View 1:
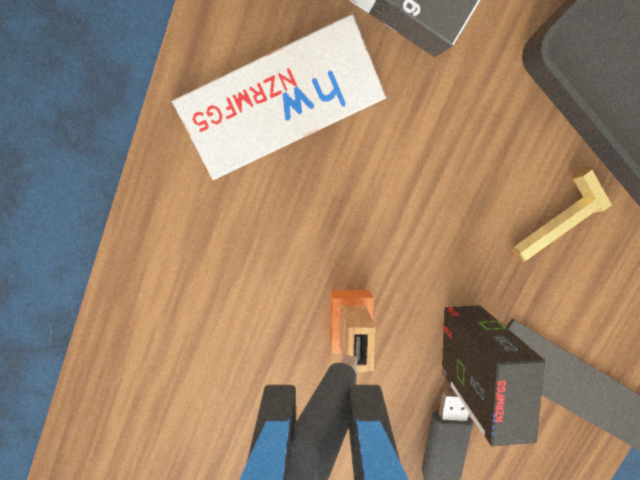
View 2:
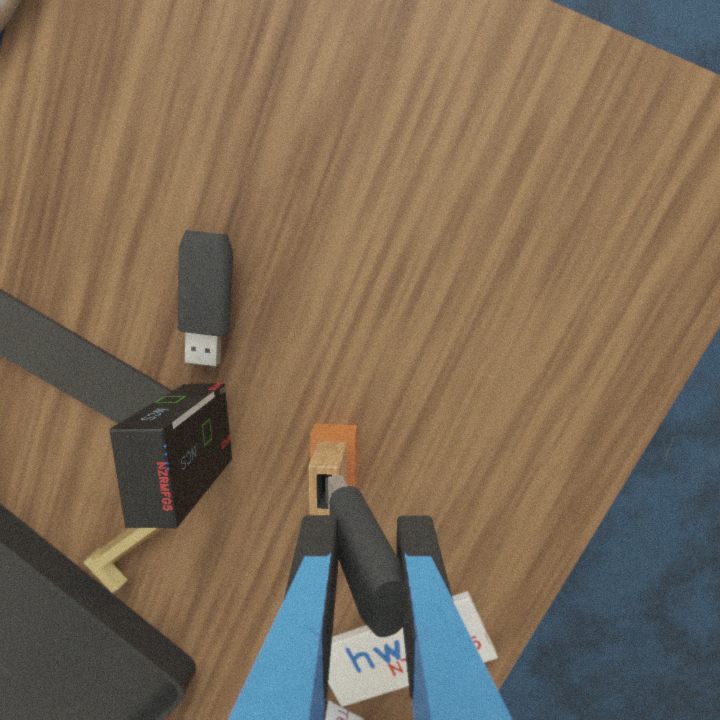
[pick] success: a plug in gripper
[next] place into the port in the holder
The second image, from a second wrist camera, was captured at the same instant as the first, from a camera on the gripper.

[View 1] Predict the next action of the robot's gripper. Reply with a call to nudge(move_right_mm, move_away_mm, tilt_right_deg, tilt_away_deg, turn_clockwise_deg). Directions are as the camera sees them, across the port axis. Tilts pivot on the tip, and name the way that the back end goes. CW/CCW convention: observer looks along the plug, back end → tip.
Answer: nudge(5.5, -2.6, 20, 9, 1)
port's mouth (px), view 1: (360, 349)
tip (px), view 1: (350, 371)
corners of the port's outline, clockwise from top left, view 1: (354, 333), (368, 333), (366, 365), (353, 365)
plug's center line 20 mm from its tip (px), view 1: (335, 402)
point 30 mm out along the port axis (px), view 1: (377, 399)
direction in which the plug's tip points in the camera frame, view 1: [0.30, -0.17, 0.94]
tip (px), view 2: (335, 492)
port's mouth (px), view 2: (324, 491)
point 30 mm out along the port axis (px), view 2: (307, 548)
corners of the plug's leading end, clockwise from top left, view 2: (327, 476), (341, 474), (342, 508), (328, 510)
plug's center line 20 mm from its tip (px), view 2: (352, 531)
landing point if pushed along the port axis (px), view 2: (338, 481)
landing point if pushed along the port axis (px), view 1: (347, 360)
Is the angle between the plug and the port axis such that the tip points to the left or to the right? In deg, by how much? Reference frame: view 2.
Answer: left, 21.2°
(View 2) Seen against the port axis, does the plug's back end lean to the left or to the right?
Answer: right
